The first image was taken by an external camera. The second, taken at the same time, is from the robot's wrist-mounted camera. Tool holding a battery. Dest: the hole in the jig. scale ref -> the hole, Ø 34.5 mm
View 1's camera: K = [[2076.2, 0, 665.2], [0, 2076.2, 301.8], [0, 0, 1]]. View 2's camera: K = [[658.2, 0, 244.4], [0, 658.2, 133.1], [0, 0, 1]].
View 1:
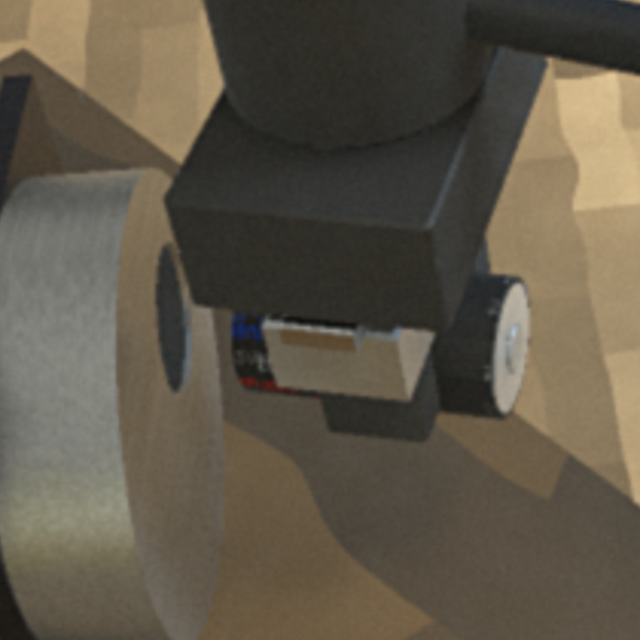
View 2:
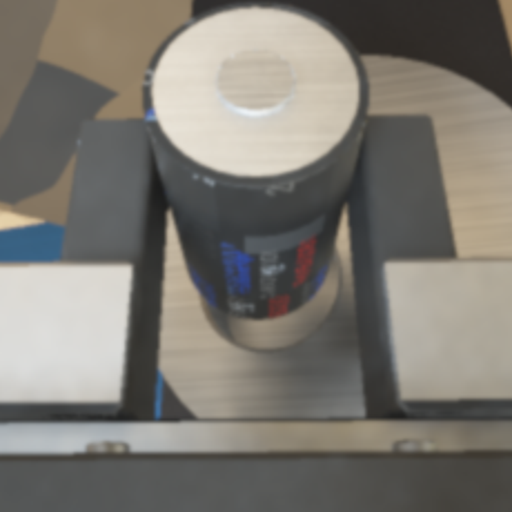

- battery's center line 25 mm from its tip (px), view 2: (256, 196)
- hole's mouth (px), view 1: (174, 320)
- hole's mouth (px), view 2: (268, 276)
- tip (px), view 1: (257, 320)
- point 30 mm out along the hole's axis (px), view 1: (303, 310)
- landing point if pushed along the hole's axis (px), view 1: (173, 326)
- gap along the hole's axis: 19.6 mm
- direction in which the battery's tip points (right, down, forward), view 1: [-0.98, -0.10, 0.17]
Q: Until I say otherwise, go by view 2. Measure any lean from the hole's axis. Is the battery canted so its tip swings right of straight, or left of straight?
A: Left
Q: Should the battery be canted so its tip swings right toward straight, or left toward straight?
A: Right
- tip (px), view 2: (257, 247)
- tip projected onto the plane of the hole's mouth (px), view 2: (278, 276)
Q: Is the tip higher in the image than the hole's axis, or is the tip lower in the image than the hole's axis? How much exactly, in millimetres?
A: 0.3 mm lower
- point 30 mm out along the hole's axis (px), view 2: (233, 228)
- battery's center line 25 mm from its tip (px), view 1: (360, 331)
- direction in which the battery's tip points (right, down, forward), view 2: [0.02, 0.53, 0.85]
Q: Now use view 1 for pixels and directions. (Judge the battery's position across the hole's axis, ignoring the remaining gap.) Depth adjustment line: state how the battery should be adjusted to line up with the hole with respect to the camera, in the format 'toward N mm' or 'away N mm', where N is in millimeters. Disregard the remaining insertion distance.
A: away 2.0 mm
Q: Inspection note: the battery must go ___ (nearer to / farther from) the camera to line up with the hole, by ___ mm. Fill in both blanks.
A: Farther from, 2.0 mm
